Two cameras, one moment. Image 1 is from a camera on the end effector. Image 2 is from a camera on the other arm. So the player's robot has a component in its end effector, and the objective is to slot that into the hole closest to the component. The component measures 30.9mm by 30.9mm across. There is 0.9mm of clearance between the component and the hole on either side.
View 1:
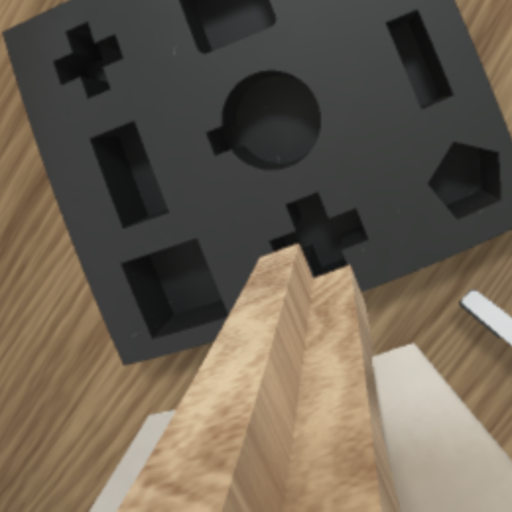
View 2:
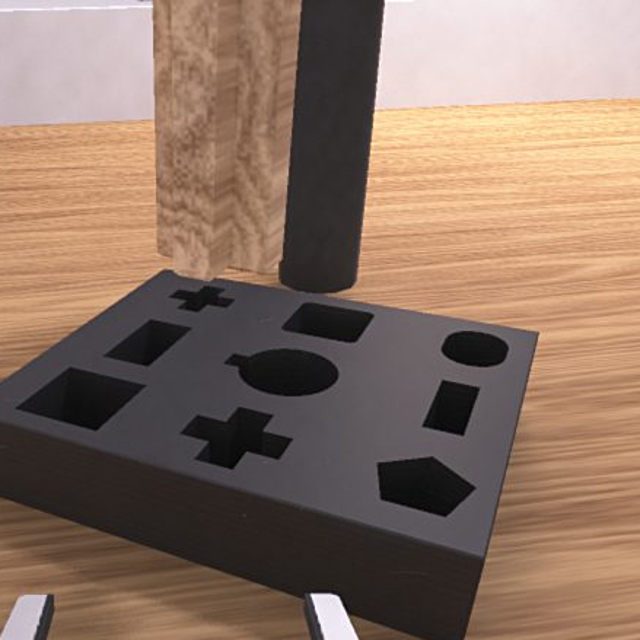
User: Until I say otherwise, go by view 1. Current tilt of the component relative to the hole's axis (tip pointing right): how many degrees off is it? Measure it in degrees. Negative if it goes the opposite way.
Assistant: -1

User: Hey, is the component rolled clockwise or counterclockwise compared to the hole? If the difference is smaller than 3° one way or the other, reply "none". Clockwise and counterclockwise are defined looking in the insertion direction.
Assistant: none

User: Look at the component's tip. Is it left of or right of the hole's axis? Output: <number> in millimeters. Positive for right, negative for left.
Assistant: -2.4

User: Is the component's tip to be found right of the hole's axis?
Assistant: No

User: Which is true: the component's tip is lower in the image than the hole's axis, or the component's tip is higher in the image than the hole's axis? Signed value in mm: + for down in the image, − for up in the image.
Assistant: +5.1
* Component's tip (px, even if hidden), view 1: (301, 302)
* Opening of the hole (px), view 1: (318, 240)
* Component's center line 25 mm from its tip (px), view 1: (295, 334)
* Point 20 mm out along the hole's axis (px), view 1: (316, 253)
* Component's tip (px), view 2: (218, 260)
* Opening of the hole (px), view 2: (236, 436)
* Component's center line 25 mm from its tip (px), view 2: (221, 161)
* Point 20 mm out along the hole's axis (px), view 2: (237, 378)
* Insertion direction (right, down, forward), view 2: [0.01, 0.84, 0.54]
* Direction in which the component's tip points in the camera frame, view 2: [-0.01, 0.84, 0.54]
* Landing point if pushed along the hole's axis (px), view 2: (218, 439)
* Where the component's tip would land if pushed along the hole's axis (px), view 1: (311, 254)

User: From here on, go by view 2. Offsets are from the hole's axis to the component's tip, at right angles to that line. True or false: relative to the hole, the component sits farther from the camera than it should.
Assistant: False

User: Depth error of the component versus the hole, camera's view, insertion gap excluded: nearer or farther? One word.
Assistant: nearer
